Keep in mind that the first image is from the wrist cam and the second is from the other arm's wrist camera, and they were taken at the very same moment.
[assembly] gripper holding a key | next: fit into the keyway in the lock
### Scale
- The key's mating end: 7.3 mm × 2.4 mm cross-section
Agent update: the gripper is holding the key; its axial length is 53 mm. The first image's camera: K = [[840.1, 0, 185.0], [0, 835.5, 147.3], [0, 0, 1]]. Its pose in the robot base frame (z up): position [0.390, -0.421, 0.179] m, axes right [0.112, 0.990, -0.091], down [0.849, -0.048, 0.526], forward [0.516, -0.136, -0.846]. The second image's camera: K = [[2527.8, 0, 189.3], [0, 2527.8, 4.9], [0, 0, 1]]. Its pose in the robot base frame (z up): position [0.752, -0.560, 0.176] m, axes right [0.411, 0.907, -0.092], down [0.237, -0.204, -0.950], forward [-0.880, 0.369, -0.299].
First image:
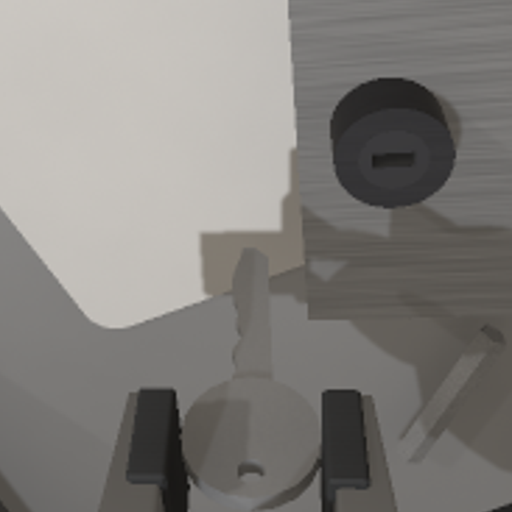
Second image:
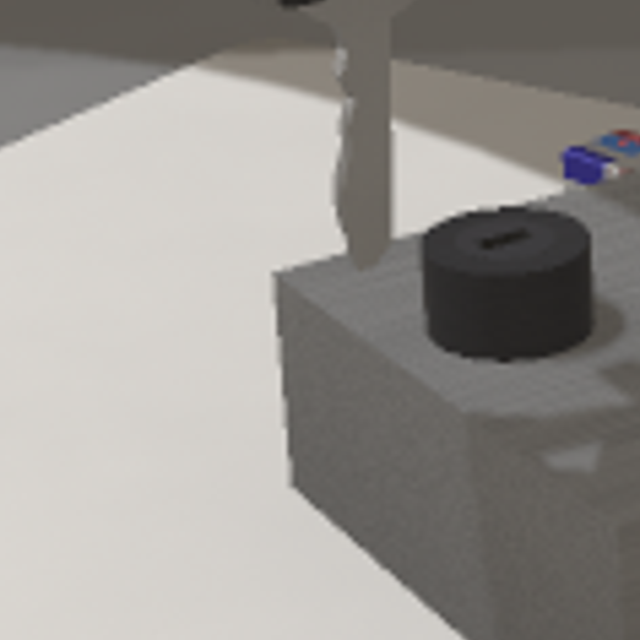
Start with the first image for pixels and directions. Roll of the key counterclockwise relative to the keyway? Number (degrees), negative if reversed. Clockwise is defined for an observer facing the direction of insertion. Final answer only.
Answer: -2
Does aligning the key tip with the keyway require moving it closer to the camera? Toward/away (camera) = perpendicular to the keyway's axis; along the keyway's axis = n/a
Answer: Yes
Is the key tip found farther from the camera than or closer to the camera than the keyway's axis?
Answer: Farther
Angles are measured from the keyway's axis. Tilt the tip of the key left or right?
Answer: Right
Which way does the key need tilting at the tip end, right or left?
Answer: Right
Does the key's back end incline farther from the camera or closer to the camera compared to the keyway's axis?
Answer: Farther
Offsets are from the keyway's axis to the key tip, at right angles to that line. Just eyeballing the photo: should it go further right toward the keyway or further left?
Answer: It should go further right.
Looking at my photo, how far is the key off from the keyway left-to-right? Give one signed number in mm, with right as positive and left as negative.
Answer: -28.9 mm
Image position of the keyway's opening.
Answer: [393, 160]
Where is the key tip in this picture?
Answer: [249, 251]
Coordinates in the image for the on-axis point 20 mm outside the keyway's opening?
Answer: [407, 222]
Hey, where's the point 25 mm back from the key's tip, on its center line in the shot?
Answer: [250, 350]
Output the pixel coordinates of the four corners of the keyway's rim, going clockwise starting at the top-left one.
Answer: [372, 154], [415, 151], [415, 165], [372, 168]
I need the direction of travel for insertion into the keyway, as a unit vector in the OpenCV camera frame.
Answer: [0.09, -0.53, 0.85]
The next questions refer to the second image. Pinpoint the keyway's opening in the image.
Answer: [504, 239]
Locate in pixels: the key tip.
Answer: [362, 265]
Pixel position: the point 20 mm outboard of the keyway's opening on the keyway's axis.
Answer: [496, 99]
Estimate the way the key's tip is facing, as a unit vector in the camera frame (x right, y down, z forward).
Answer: [0.04, 0.94, 0.34]
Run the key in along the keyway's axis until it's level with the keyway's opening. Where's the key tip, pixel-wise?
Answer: [367, 330]
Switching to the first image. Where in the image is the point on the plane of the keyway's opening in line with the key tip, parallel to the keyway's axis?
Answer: [250, 224]
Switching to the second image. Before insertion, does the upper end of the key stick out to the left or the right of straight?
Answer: right
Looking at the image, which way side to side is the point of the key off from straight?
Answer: Left
